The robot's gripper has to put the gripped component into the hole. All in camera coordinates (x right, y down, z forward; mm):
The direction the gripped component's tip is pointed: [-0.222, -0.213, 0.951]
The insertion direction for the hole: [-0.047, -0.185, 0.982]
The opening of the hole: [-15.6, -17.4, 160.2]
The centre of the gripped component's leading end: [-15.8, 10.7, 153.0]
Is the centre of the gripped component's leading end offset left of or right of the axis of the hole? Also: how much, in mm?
0.7 mm left
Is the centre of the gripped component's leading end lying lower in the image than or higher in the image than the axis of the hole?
Lower
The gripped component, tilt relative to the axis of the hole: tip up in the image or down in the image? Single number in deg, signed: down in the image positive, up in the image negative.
-1.9
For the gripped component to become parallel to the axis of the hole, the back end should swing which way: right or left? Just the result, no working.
Left
